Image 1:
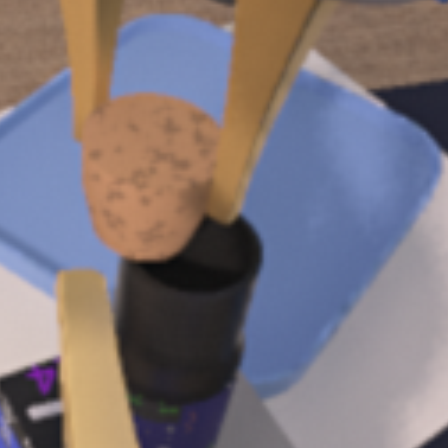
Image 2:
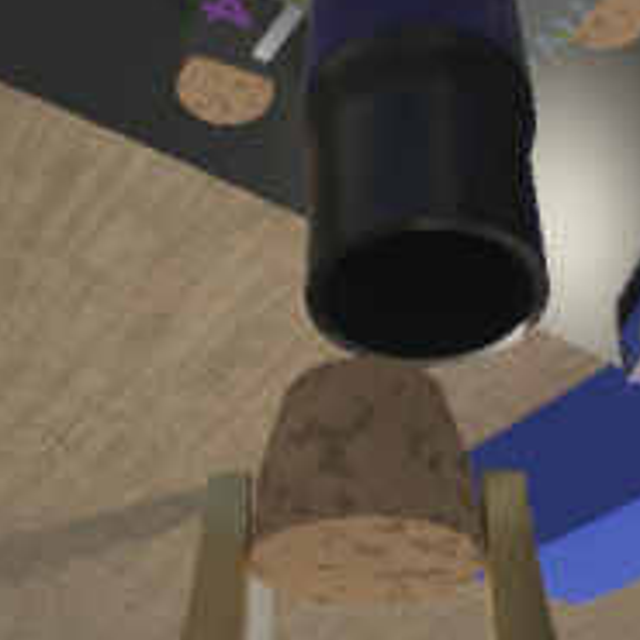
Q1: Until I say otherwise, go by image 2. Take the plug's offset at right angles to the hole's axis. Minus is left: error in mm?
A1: -8 mm

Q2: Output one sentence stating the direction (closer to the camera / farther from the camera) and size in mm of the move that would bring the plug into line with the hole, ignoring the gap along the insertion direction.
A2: Move it 9 mm closer to the camera.
